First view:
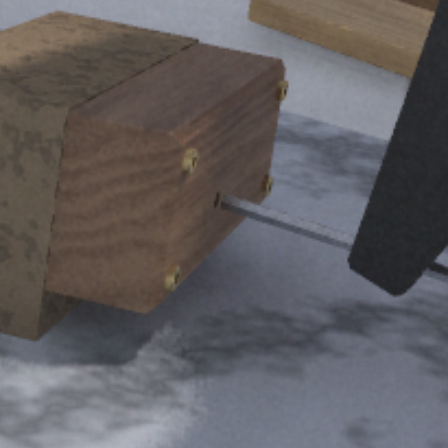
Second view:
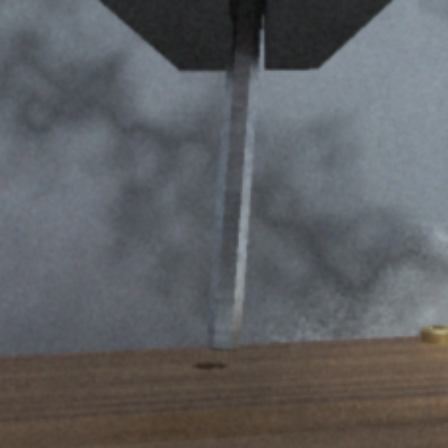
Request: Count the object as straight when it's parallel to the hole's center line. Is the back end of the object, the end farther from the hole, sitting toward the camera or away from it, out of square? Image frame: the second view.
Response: Away from it
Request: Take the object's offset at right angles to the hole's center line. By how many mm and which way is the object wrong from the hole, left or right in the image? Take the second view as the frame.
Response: 1.3 mm right
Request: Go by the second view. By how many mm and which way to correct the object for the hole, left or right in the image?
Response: 1.3 mm left
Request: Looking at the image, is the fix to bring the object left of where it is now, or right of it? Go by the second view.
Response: The fix is to bring it left.
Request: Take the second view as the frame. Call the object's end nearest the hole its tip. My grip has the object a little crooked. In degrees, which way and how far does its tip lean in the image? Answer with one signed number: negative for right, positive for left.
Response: 5°
